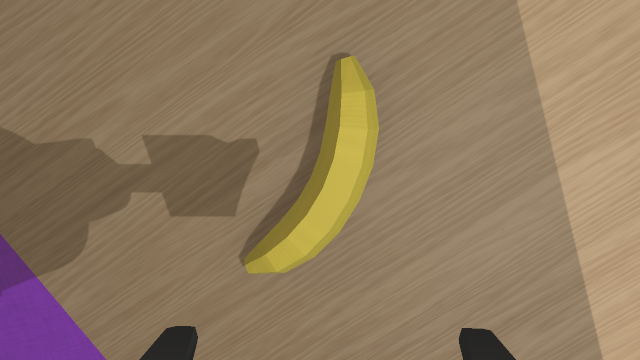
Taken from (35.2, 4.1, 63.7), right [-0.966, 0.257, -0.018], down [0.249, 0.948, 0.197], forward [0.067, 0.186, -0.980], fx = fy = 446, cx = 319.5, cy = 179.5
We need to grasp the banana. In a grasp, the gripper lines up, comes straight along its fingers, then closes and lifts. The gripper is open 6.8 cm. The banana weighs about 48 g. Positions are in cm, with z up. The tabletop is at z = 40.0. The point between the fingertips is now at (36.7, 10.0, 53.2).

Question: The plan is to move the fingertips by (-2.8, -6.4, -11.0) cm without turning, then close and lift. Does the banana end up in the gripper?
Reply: No

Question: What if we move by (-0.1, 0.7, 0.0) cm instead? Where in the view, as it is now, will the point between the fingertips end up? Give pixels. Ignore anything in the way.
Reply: (338, 357)

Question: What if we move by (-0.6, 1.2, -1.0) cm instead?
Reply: (359, 346)

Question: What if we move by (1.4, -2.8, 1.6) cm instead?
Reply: (229, 269)

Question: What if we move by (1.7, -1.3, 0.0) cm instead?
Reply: (251, 300)

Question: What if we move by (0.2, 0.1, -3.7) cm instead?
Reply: (323, 279)
